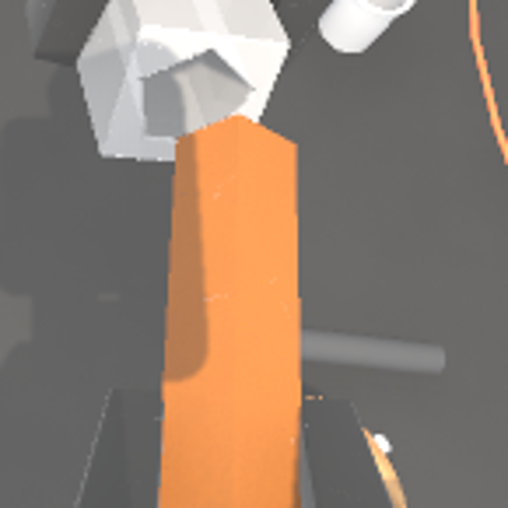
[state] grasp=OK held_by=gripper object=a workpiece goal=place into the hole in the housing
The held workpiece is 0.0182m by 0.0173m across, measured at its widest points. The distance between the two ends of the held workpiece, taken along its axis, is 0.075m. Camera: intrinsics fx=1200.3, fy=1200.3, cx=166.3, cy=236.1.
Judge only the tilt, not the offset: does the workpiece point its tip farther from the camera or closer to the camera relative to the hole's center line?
closer
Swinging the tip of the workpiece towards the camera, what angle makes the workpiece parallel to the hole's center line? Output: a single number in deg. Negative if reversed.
-5
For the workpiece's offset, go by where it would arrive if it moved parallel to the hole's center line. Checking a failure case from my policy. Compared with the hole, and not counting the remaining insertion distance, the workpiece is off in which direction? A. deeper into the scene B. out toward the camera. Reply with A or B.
A
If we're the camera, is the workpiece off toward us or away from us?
away from us
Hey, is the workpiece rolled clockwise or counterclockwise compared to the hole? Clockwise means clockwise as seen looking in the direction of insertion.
counterclockwise
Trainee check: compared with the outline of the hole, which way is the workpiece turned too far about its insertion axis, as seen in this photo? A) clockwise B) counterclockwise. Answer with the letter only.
B
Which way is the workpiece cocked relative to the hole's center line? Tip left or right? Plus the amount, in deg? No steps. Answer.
17 deg right
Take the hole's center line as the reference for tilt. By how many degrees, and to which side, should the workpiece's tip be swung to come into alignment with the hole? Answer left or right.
17 degrees, left
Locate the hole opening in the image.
[194, 102]
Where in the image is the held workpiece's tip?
[234, 149]
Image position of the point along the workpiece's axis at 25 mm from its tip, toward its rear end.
[232, 285]
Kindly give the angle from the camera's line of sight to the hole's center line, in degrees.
40
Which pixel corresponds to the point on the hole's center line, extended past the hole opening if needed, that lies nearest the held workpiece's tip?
[208, 141]
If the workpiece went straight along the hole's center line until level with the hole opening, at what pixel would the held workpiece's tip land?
[219, 110]
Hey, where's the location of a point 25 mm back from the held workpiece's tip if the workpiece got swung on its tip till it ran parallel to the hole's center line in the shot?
[278, 263]
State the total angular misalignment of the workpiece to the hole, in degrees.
18
